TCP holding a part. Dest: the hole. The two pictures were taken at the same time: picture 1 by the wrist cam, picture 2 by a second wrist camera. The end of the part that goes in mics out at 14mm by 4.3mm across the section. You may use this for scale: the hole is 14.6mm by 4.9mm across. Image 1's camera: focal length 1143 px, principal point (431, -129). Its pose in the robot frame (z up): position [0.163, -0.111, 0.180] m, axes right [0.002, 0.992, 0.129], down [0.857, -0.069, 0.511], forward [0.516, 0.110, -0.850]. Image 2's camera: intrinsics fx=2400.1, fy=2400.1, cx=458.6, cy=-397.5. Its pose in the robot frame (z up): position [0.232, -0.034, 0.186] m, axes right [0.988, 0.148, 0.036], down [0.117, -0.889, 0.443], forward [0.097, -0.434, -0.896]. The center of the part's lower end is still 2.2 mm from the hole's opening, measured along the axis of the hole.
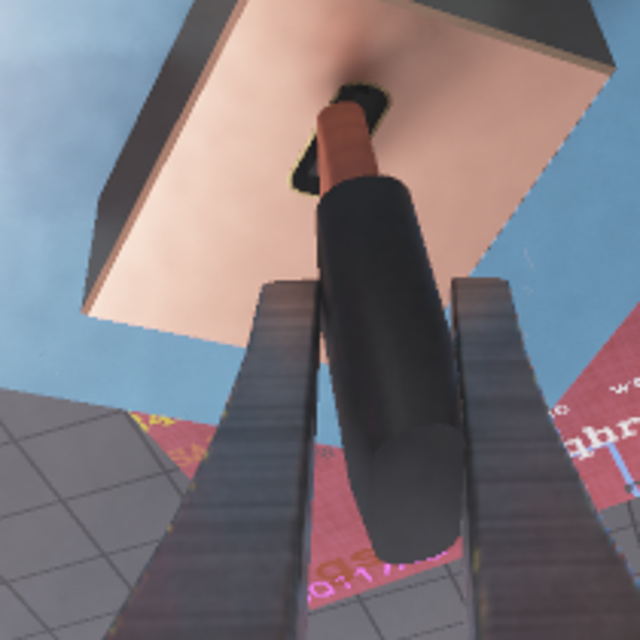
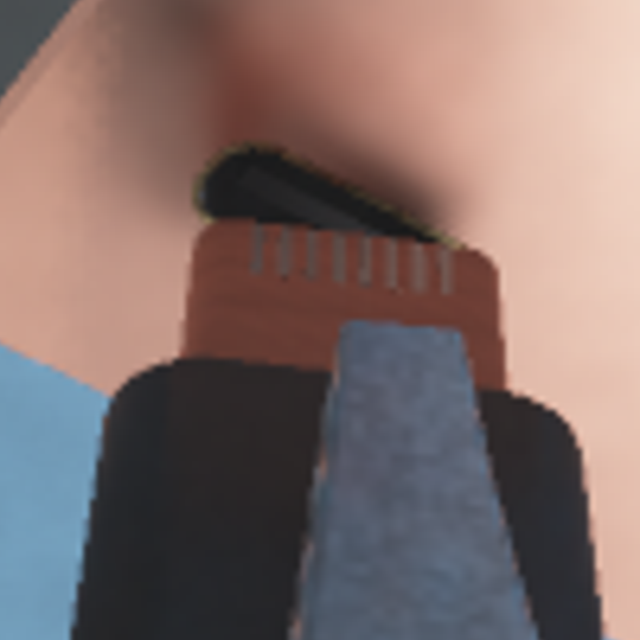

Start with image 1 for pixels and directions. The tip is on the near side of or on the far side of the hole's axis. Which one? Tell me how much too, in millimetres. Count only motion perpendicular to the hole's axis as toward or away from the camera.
0 mm
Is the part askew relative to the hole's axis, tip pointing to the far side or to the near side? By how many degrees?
0.7° to the far side
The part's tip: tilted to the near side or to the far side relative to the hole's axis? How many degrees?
0.7° to the far side
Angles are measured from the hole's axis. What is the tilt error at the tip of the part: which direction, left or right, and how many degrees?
Left, 5.7°
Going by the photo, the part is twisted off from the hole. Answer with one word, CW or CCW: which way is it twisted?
CCW
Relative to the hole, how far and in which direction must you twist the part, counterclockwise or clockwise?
Twist it 25.7° clockwise.
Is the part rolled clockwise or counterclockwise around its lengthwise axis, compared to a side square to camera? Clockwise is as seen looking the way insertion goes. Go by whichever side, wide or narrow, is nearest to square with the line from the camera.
clockwise
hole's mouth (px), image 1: (338, 141)
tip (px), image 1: (341, 158)
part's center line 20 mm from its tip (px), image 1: (381, 336)
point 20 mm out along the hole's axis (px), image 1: (353, 318)
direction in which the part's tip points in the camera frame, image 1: [-0.23, -0.49, 0.84]
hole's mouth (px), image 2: (344, 239)
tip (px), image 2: (345, 270)
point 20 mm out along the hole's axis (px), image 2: (341, 589)
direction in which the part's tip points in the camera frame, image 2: [-0.04, -0.35, 0.94]
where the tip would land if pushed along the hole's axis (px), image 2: (345, 237)
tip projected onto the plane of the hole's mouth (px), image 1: (339, 141)
